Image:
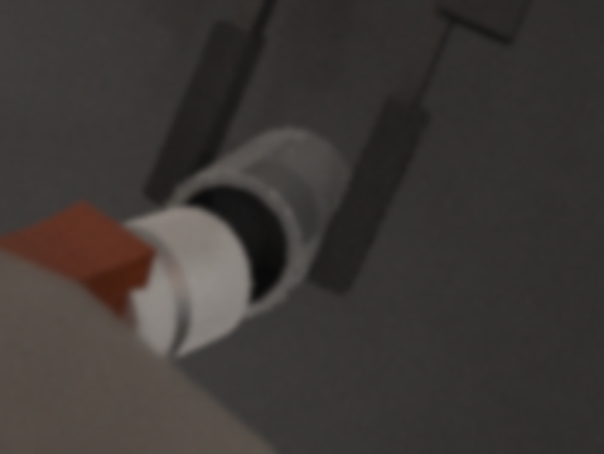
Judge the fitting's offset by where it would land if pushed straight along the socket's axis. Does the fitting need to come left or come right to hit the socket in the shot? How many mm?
Left, 2.1 mm
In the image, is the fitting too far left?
No
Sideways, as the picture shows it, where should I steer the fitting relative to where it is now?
Further left
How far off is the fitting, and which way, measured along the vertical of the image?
2.0 mm toward the top
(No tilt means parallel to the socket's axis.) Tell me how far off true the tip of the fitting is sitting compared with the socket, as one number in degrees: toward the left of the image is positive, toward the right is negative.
-19°
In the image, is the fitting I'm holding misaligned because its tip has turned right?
Yes
